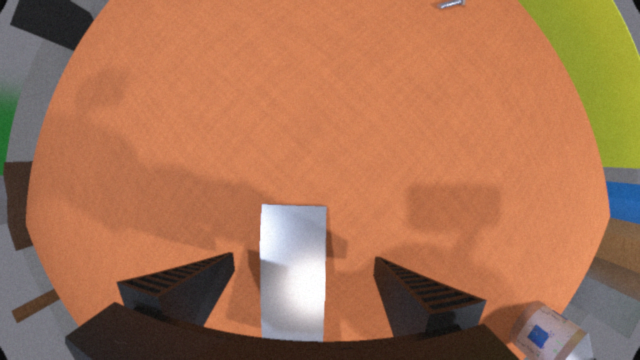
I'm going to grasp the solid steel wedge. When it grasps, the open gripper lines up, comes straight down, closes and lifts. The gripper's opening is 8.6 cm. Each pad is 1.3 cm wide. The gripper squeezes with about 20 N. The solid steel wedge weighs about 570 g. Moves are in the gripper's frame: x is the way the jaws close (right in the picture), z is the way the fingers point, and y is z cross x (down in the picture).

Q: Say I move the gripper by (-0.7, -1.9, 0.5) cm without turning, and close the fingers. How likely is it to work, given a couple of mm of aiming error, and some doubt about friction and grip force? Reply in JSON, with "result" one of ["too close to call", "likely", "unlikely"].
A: {"result": "unlikely"}

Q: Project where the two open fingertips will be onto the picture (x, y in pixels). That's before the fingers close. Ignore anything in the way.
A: (225, 230) and (363, 235)

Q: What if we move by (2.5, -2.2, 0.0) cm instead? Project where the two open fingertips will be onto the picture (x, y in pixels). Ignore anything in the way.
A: (270, 231) and (415, 231)

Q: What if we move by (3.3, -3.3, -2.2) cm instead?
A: (277, 223) and (447, 221)

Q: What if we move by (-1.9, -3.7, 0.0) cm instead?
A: (202, 202) and (344, 207)

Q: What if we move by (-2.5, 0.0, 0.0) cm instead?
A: (199, 257) and (332, 267)
